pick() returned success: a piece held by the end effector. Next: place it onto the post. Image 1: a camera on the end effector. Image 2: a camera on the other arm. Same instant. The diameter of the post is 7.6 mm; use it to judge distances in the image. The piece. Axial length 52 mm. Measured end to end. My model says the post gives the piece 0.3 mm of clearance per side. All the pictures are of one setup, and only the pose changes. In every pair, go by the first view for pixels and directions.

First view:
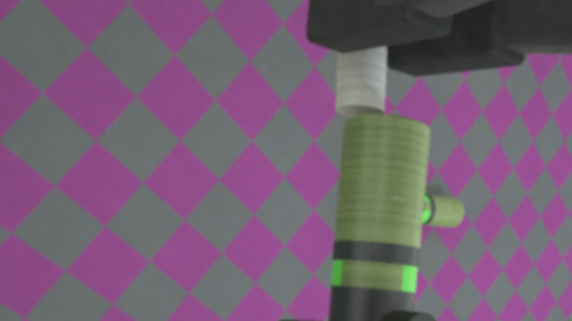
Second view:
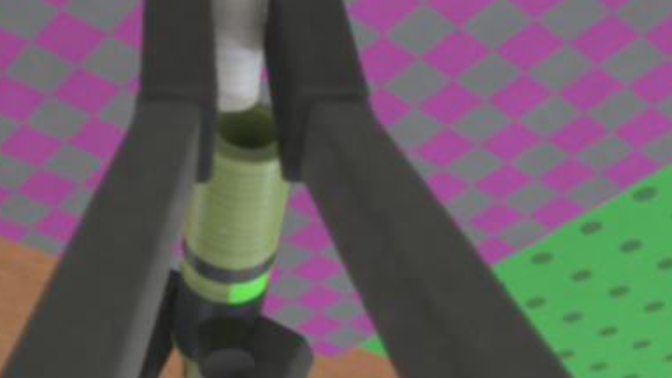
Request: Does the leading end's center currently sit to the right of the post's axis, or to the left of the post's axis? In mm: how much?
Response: right, 4.3 mm
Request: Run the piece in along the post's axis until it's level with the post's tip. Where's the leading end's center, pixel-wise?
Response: [387, 110]
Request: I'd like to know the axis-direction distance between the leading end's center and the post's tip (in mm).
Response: 2.5 mm

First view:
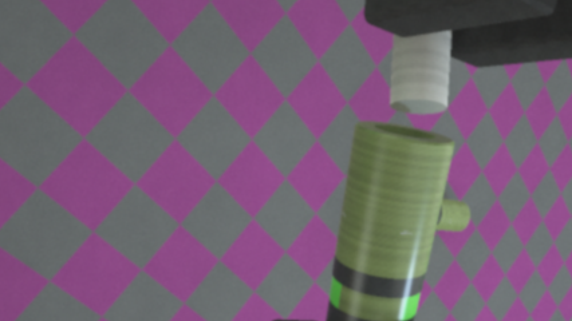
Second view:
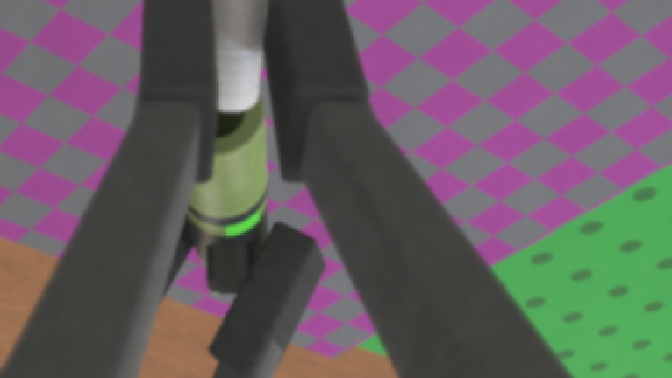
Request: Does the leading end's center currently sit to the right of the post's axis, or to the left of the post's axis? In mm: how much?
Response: left, 1.6 mm
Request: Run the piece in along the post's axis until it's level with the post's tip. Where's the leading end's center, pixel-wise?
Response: [406, 104]
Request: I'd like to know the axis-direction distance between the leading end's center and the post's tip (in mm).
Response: 3.5 mm

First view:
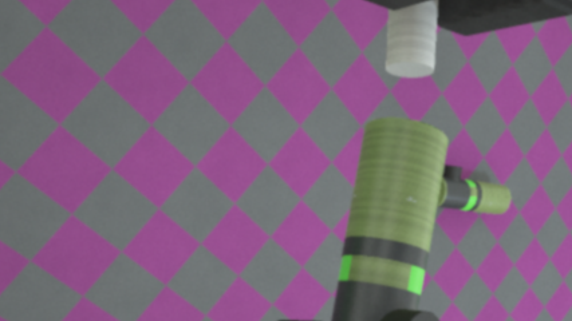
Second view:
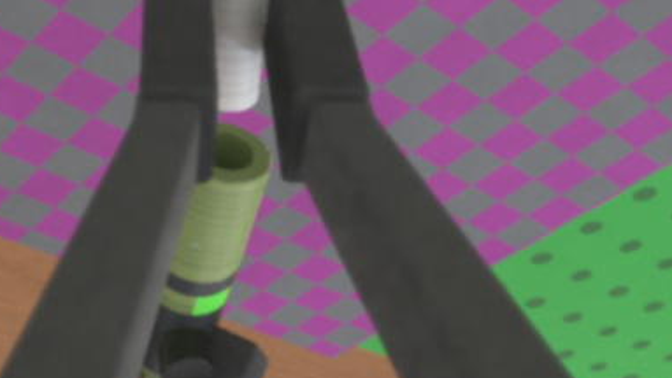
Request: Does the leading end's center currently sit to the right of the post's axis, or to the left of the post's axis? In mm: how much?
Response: 0.0 mm
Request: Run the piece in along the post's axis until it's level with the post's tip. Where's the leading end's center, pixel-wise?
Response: [409, 70]
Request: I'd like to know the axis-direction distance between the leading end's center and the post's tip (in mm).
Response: 9.8 mm

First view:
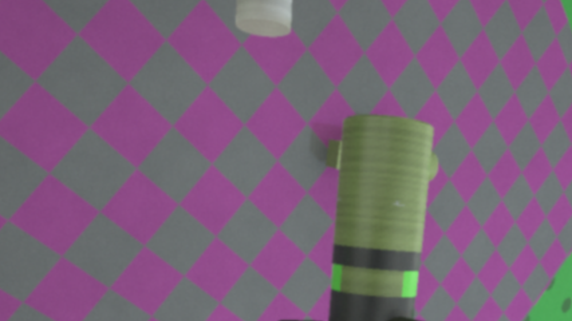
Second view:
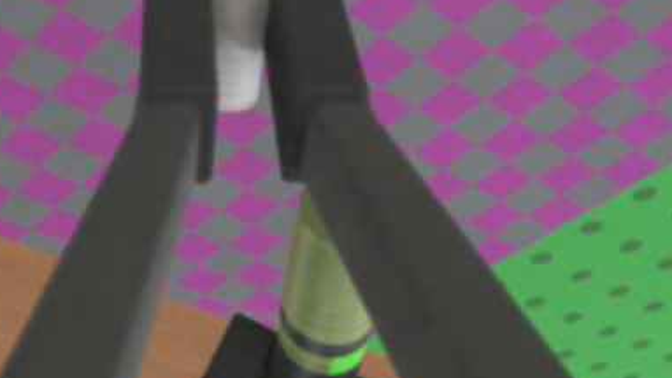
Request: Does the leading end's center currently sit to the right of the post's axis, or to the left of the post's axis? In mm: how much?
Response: right, 18.5 mm
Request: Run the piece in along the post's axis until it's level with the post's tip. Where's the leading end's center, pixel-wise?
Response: [393, 41]
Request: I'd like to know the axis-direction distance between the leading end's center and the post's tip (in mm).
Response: 11.6 mm

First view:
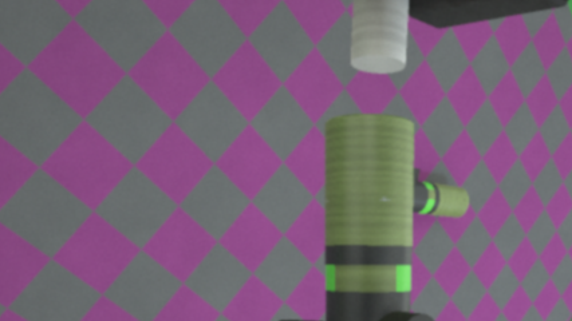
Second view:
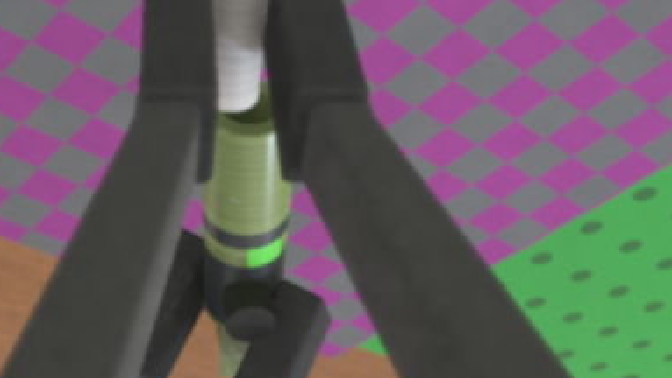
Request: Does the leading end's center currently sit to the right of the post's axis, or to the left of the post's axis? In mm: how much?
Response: left, 0.8 mm
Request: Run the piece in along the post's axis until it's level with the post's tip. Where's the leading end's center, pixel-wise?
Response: [371, 78]
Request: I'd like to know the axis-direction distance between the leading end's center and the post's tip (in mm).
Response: 6.5 mm

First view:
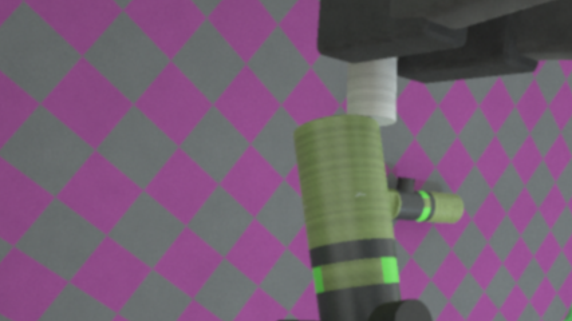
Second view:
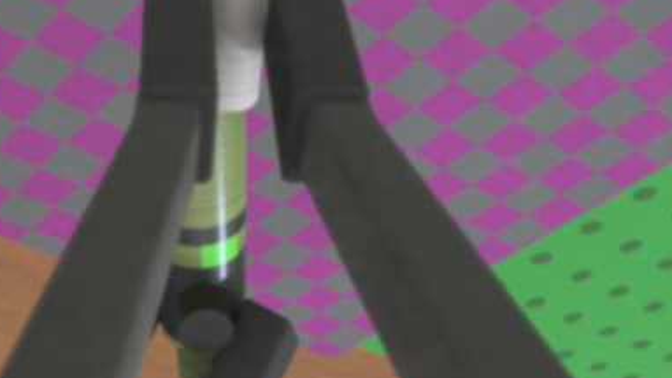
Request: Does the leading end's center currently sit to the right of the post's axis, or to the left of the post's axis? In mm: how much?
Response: left, 5.5 mm
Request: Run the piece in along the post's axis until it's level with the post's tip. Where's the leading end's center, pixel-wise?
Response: [335, 120]
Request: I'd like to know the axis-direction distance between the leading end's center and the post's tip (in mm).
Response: 1.3 mm
